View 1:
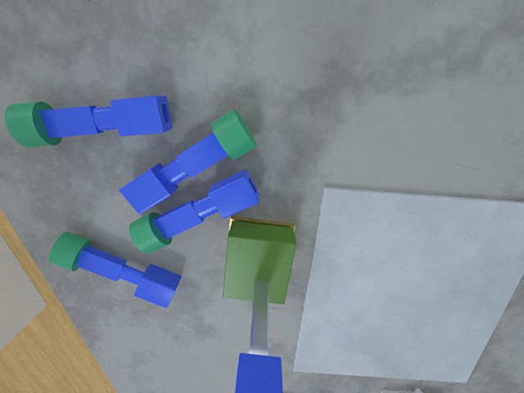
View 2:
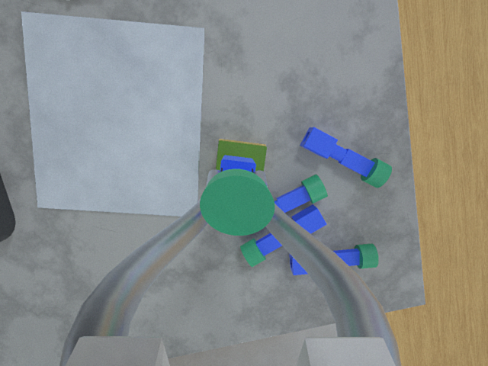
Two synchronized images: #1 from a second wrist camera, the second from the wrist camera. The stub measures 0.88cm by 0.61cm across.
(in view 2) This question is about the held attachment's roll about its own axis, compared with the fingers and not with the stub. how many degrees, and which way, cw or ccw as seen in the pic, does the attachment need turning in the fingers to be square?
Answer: 5.7° ccw
